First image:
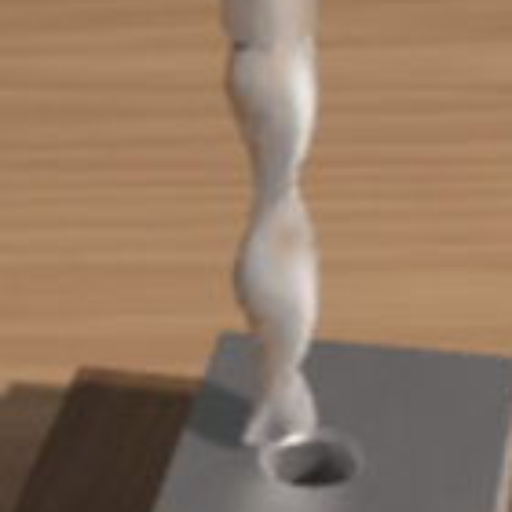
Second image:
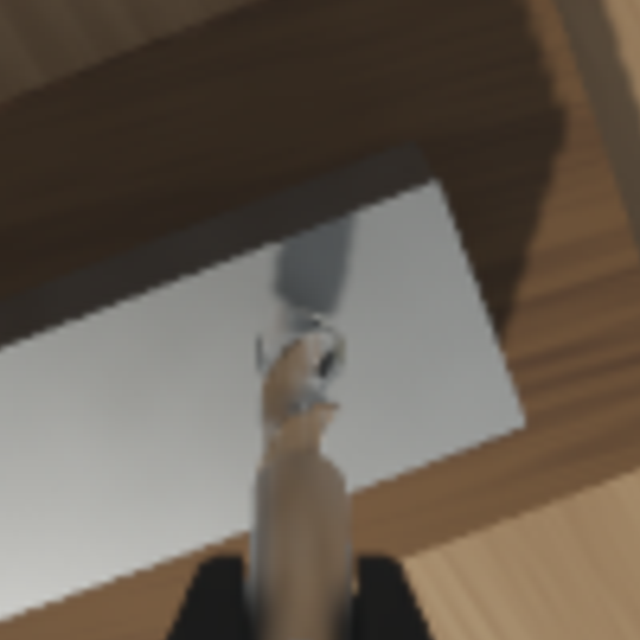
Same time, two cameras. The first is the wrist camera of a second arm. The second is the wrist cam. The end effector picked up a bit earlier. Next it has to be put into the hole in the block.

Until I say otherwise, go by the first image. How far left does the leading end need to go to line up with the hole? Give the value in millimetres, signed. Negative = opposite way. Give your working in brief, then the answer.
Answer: Leading end at [279, 429], hole at [311, 456]
Gap along the axis ≈ 1.8 mm
Pushed straight in, it lands at [278, 446]
Its miss has a component of 32.8 px left
Scale that way ≈ 11.89 px/mm
Offset = 32.8 / 11.89 = 2.8 mm
Answer: -2.8

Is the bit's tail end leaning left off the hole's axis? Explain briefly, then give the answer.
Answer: Leading end at [279, 429]
30 mm back along its center line: [271, 111]
If it were straight, that would be at [284, 102]
The difference has a component of 13.1 px left
At about 13.26 px/mm, that's 13.1 / 13.26 = 1.0 mm
Its tail end leans asin(1.0 / 30) = 2° that way, so its leading end points right
Answer: Yes

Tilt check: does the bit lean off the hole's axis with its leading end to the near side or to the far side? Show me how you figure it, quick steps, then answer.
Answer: Leading end at [279, 429]
30 mm back along its center line: [271, 111]
If it were straight, that would be at [284, 102]
The difference has a component of 8.4 px to the near side
At about 6.0 px/mm, that's 8.4 / 6.0 = 1.4 mm
Its tail end leans asin(1.4 / 30) = 3° that way, so its leading end points to the far side
Answer: Far side

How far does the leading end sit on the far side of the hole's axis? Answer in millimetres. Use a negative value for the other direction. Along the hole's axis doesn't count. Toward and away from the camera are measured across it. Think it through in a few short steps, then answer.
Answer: The first image: leading end at [279, 429], hole at [311, 456]
The second image: leading end at [300, 330], hole at [300, 354]
Let g be the gap along the axis, d the offset away from the first image's camera, and s the offset to the right in the first image
s ≈ -2.8 mm
In the first image it looks 2.3 mm out along the axis: 0.82 g + 0.57 d + 0.01 s = 2.3
In the second image it looks 0.3 mm across the axis (right is positive): 0.93 d + 0.36 s = 0.3
Solving: g = 1.9 mm, d = 1.4 mm
Answer: 1.4
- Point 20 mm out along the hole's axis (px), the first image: [317, 248]
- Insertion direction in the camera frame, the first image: [0.06, 0.77, 0.63]
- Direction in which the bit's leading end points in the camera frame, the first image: [0.10, 0.74, 0.66]
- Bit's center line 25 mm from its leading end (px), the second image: [300, 430]
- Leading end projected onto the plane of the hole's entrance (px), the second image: [299, 324]
